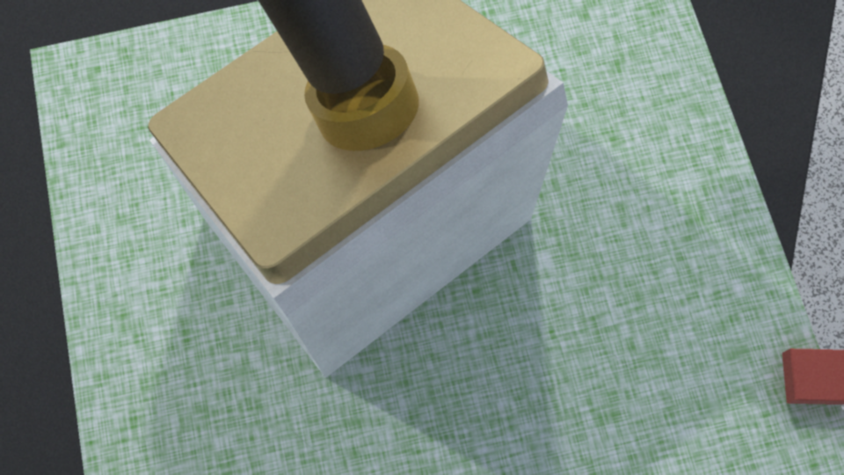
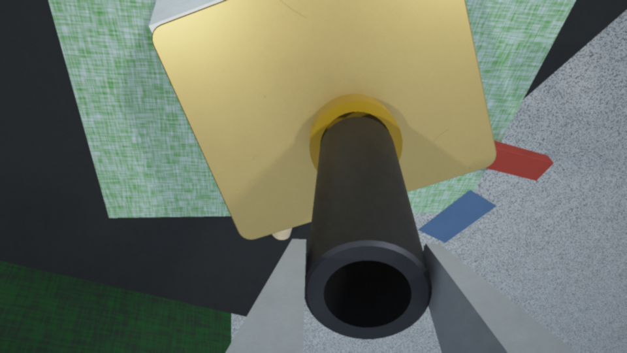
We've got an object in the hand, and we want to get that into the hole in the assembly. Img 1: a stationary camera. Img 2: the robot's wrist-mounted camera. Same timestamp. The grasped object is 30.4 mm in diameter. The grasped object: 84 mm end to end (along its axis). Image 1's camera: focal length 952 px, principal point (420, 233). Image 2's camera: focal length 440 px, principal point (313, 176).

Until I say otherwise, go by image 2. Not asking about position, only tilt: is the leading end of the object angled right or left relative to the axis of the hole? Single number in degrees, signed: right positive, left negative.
5

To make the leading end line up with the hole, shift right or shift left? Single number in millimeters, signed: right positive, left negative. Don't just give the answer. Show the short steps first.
Leading end at (356, 152), hole at (355, 147)
Gap along the axis ≈ 10.6 mm
Pushed straight in, it lands at (354, 144)
Its miss has a component of 0.5 px left
Scale that way ≈ 2.35 px/mm
Offset = 0.5 / 2.35 = 0.2 mm
Answer: 0.2

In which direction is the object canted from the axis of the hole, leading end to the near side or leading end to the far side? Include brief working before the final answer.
If it were straight, the object would be seen about 19° from end-on
It's seen about 24° from end-on
Its back end leans 24 - 19 = 5° to the far side, so its leading end points to the near side
Answer: near side

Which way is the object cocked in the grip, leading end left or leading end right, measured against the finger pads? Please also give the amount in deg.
3° right

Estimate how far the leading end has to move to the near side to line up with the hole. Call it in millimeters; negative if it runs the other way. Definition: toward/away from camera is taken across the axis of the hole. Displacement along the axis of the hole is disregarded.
-1.2

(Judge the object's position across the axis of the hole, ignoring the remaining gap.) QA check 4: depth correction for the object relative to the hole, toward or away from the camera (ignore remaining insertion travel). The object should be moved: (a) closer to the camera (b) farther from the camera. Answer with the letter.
b
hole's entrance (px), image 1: (355, 81)
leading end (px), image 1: (344, 59)
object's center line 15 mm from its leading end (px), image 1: (328, 32)
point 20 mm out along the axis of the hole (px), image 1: (337, 41)
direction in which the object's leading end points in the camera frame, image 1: [0.28, 0.48, 0.83]
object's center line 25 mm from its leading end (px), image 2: (358, 180)
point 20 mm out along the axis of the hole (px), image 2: (360, 162)
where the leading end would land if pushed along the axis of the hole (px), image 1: (353, 80)
